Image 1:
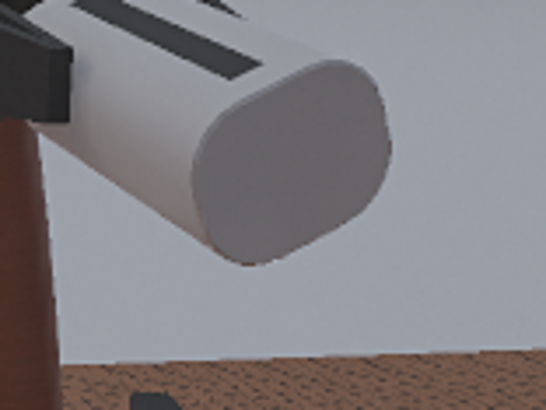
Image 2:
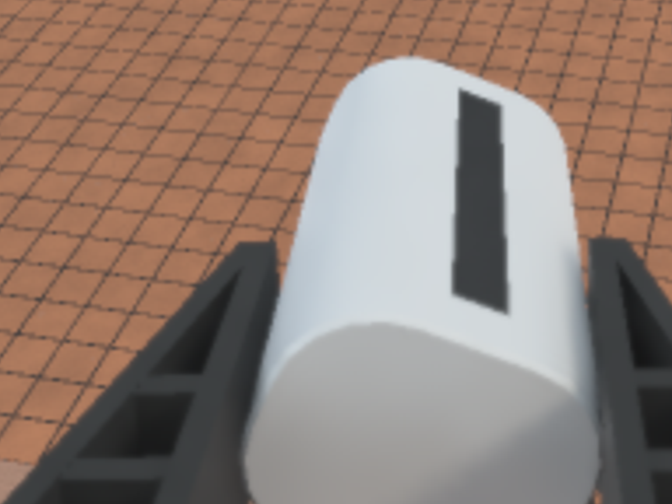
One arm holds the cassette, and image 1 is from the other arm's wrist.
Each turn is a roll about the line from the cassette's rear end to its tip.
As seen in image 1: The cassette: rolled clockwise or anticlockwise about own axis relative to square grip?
Anticlockwise
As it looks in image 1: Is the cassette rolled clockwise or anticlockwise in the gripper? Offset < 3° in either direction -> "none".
Anticlockwise
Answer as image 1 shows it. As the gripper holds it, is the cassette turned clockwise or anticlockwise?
Anticlockwise
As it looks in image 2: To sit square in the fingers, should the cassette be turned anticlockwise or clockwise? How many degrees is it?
24° anticlockwise
